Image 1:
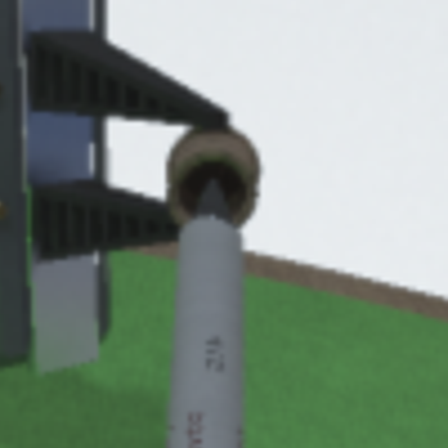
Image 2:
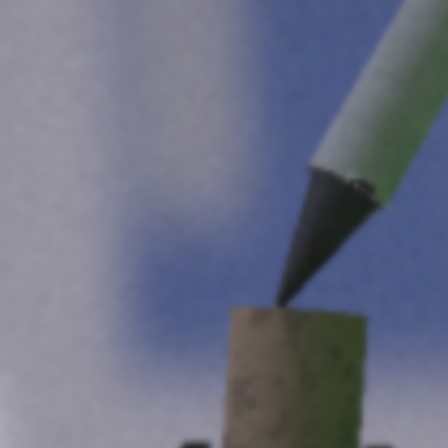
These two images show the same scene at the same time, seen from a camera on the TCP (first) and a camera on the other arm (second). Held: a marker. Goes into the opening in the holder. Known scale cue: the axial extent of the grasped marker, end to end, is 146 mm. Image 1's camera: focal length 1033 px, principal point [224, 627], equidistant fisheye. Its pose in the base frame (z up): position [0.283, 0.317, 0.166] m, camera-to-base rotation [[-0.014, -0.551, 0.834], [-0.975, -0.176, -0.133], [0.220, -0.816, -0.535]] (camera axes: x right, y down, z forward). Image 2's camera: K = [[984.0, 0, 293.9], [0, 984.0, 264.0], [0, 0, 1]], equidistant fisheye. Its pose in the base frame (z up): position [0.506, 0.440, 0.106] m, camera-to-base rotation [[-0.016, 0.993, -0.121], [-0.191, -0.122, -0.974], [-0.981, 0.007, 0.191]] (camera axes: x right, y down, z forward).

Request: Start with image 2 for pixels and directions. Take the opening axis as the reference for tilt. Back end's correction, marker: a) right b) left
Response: b

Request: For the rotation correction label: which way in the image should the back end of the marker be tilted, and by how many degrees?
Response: Left, 26°

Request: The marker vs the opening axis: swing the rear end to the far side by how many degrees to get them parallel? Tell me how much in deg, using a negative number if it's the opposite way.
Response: 0
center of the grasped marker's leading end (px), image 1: [213, 180]
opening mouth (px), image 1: [212, 194]
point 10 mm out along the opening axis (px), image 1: [212, 204]
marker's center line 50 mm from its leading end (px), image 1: [207, 358]
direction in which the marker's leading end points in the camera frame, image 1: [0.01, -0.88, 0.47]
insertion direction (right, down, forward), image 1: [0.00, -0.59, 0.81]
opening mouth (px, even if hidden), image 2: [299, 313]
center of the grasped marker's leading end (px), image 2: [277, 307]
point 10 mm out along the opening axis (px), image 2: [304, 240]
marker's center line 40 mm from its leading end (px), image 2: [416, 65]
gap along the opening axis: 1 mm
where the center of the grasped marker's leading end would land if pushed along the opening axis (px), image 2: [277, 311]
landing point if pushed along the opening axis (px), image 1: [213, 180]

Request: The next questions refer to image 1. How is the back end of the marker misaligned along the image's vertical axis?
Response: Tilted down

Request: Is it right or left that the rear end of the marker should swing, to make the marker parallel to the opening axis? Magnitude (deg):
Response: right, 1°
